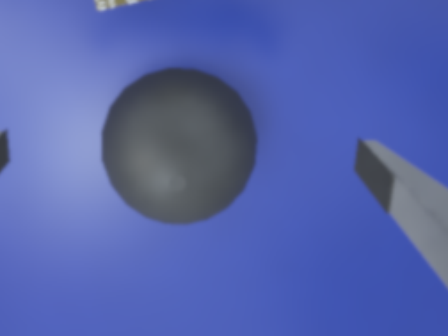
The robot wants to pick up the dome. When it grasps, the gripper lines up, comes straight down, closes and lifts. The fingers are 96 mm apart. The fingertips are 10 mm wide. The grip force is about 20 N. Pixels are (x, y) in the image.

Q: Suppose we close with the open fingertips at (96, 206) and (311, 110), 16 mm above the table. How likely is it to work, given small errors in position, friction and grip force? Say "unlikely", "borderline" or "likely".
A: borderline
